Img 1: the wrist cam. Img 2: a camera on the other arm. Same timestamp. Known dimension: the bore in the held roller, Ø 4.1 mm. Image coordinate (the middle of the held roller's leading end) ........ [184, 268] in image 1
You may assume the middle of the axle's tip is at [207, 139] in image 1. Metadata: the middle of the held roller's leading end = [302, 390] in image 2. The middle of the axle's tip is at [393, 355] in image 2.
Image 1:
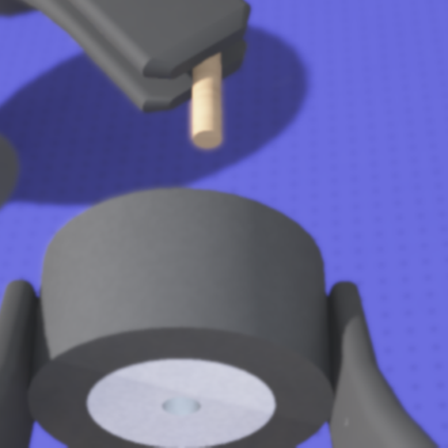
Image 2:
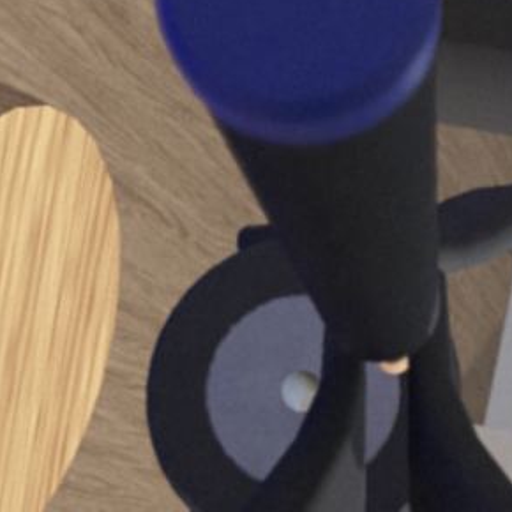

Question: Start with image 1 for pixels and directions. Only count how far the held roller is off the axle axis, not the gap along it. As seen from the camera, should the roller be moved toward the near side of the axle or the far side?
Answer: near
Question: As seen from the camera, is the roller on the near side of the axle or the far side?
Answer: far
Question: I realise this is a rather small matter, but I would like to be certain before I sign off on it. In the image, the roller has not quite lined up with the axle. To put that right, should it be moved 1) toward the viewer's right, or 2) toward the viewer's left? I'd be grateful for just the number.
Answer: 1
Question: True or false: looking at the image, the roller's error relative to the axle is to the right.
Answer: False
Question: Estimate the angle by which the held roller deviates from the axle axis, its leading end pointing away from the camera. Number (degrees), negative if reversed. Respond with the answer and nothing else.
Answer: 1
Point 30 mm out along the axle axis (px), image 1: [208, 372]
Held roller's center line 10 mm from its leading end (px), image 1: [182, 344]
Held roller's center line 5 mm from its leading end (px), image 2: [307, 395]
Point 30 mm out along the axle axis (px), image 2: [401, 386]
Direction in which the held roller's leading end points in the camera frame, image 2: [-0.05, -0.29, -0.96]
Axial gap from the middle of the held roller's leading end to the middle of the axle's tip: 11.5 mm
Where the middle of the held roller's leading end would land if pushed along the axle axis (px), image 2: [291, 379]
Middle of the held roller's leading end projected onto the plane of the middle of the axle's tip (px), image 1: [185, 188]
